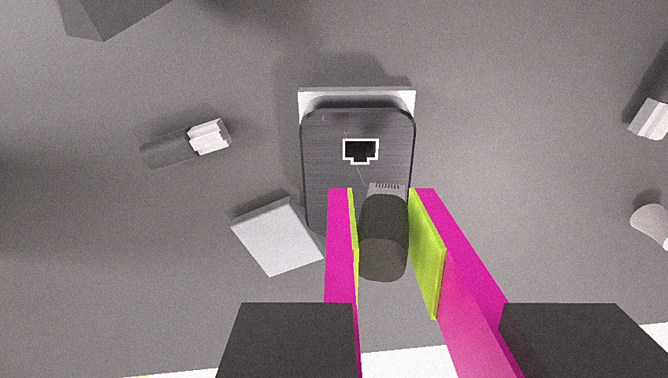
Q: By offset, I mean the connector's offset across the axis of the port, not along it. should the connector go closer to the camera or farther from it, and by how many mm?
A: closer to the camera, 3.6 mm

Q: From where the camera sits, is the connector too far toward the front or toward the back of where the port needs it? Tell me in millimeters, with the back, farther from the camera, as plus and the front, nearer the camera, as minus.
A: +3.6 mm

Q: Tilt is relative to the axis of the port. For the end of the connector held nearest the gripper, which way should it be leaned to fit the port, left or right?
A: right

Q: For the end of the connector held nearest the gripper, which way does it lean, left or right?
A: left

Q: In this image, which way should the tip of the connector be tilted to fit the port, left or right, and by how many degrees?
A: Left, 8 degrees

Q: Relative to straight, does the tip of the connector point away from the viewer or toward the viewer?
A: away

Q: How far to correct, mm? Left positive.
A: 7.1 mm

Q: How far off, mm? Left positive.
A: -7.1 mm
